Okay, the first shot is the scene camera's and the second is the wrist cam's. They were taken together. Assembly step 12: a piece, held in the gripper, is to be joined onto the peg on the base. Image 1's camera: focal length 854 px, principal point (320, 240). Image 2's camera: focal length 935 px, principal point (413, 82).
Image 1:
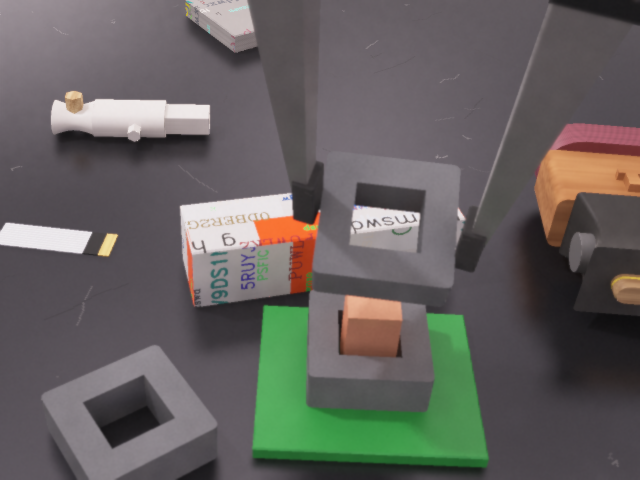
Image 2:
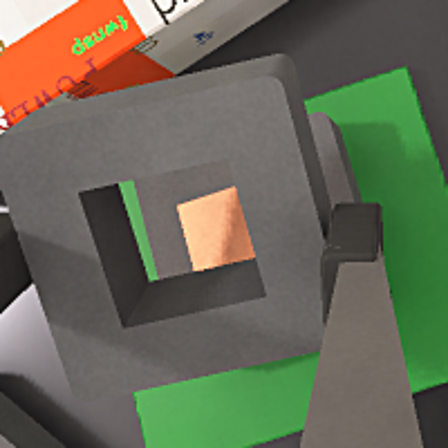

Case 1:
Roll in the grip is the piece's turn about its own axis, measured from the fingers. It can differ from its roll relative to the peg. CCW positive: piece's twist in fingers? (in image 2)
+11°
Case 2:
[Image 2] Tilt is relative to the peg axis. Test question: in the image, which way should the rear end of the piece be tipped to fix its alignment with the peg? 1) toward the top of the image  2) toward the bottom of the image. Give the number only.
1
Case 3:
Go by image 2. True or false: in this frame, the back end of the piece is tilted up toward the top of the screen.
False
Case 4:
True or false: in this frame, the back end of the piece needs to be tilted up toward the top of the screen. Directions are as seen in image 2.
True
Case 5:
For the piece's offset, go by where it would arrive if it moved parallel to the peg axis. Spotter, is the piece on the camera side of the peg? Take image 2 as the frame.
No
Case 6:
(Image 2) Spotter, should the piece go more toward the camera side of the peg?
Yes
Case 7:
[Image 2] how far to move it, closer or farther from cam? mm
closer, 1.0 mm
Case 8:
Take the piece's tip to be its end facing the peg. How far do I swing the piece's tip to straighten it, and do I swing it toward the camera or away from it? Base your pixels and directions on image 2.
11°, toward the camera
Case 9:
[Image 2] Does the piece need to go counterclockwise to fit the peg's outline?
Yes
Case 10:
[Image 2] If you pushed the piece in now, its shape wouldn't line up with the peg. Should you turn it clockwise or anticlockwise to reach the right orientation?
Turn it anticlockwise.
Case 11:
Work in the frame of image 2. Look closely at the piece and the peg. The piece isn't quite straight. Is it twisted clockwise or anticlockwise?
clockwise
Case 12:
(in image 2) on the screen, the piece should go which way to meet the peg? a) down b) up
a
